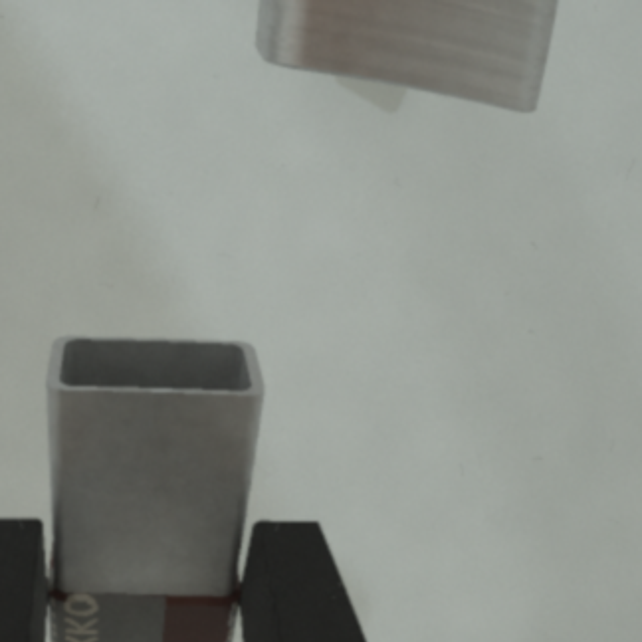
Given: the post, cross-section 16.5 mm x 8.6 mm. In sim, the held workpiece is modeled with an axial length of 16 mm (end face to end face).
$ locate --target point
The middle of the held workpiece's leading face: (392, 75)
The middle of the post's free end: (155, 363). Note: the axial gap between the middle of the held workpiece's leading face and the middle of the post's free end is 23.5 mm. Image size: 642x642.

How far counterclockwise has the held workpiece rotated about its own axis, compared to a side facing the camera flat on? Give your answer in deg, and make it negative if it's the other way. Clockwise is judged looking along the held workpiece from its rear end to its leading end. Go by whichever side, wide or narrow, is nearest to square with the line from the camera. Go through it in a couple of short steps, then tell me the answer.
Across its leading end, its midline runs from (256, 54) to (518, 102)
Square to the camera, that would run from (258, 50) to (525, 108)
So it's rolled about 13° counterclockwise
Final answer: +13
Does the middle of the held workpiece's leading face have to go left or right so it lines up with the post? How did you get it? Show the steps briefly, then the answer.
Leading end at (392, 75), post at (155, 363)
Gap along the axis ≈ 23.5 mm
Pushed straight on, it lands at (348, 358)
Its miss has a component of 191.9 px right
Scale that way ≈ 12.54 px/mm
Offset = 191.9 / 12.54 = 15.3 mm
Final answer: left
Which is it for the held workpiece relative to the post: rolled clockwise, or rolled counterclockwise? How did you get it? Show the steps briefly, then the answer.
Across its leading end, its midline runs from (256, 54) to (518, 102)
Matched to the post, that would run from (258, 55) to (514, 100)
So it's rolled about 4° clockwise
Final answer: clockwise
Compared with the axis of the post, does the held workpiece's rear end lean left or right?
right
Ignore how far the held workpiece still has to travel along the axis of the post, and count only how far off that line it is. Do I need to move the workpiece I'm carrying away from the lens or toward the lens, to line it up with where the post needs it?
I need to move it toward the lens.
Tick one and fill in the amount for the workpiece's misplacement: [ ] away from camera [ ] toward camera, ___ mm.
Away from camera, 5.3 mm
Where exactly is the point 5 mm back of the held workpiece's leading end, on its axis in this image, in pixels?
(403, 8)
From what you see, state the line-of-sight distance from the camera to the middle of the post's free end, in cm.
6.4 cm
